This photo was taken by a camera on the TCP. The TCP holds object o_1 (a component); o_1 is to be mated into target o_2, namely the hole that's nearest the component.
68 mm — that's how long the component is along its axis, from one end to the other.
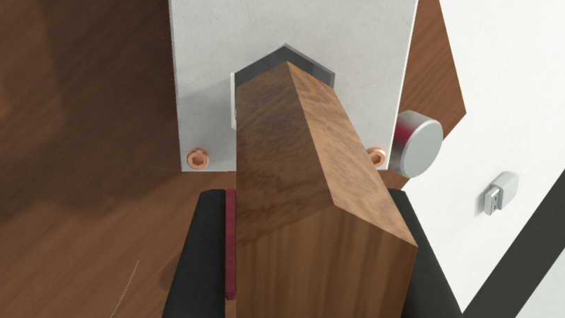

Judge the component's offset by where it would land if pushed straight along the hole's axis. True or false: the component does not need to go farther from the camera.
True

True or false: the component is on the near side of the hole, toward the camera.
False

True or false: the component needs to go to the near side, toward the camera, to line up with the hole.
True
